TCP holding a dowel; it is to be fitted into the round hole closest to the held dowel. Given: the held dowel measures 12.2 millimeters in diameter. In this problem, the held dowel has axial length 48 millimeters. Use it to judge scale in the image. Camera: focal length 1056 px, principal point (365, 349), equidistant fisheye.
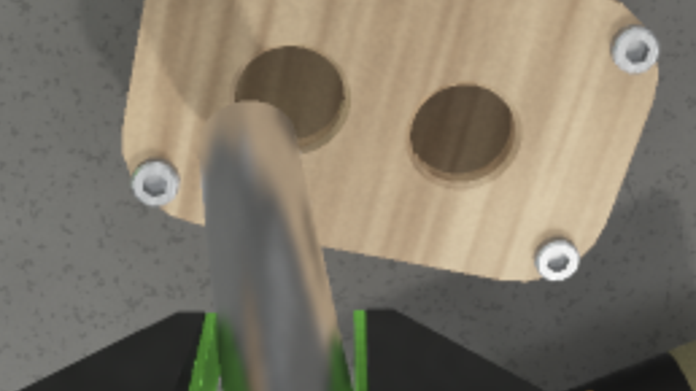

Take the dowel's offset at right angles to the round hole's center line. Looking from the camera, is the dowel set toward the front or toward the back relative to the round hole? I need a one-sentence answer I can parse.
It is set toward the back.
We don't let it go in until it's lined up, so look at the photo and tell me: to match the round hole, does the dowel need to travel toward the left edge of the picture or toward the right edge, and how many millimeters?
Toward the right edge, 5.3 mm
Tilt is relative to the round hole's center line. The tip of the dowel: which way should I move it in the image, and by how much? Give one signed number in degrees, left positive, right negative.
-6°
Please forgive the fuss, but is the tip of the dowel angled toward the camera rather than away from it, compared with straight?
Yes
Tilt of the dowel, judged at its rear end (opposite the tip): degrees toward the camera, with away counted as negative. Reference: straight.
-11°
